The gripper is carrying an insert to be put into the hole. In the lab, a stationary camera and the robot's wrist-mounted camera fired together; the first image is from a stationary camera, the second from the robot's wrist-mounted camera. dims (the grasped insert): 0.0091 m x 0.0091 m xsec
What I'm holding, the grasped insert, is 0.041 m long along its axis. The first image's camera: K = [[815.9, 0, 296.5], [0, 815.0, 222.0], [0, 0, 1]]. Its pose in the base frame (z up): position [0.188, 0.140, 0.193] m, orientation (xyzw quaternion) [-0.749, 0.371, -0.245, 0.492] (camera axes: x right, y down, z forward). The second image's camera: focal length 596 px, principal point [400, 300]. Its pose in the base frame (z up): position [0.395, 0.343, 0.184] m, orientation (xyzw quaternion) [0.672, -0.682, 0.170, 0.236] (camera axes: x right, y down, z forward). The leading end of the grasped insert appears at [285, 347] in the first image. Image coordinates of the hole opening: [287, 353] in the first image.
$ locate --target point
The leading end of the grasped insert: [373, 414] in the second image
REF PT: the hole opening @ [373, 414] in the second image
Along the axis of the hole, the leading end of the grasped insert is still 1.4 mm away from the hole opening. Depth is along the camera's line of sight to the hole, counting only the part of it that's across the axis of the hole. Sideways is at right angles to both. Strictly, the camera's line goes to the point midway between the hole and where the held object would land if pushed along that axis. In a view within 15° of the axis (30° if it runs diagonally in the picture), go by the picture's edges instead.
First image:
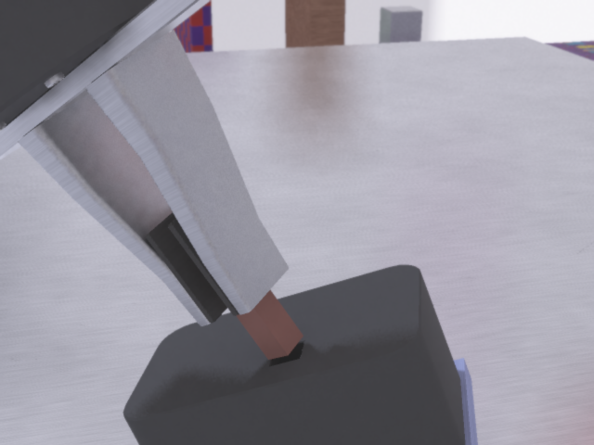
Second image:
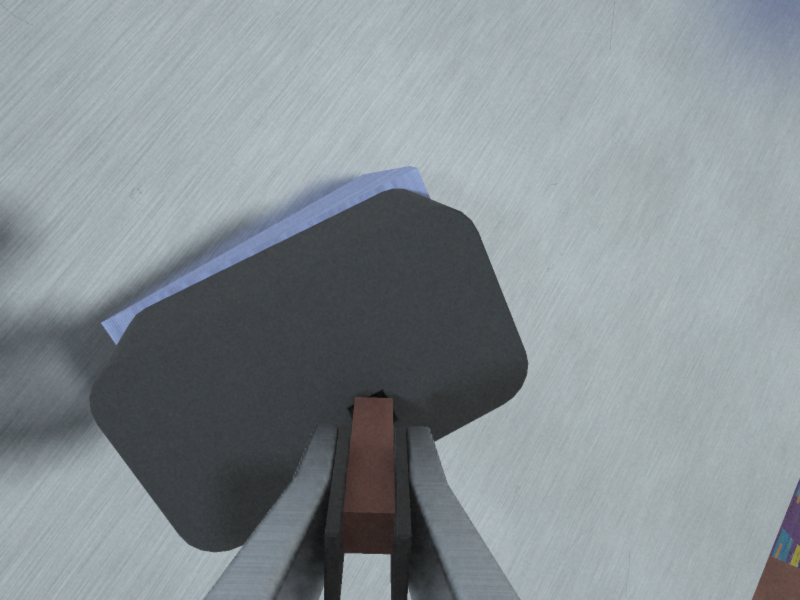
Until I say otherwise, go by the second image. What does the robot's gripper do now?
Tilt the insert's back end 13 degrees right, pivoting on its tip. Roll it 27 degrees counterclockwise, as seen from its back end. Shift the insert 0.9 mm away from the camera. Then slide it straight in.

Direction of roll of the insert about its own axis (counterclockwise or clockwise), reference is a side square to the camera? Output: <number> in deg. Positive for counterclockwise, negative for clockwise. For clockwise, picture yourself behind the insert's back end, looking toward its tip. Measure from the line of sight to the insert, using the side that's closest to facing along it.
0
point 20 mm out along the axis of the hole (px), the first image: [261, 297]
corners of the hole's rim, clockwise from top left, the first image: [275, 348], [303, 341], [299, 358], [269, 365]
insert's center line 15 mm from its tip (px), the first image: [257, 309]
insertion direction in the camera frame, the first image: [0.36, 0.87, 0.32]
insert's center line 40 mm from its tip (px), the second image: [368, 528]
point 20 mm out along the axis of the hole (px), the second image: [391, 456]
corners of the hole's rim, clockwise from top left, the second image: [347, 408], [382, 390], [398, 420], [364, 438]
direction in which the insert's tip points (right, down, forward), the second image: [-0.02, -0.34, 0.94]
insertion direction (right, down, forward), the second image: [-0.24, -0.27, 0.93]
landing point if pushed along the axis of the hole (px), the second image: [372, 411]
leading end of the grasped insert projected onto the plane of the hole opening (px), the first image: [287, 351]

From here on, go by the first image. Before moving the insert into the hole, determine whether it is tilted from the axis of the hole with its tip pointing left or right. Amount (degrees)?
right, 11 degrees

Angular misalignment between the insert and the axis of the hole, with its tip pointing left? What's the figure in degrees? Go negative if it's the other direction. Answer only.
-11
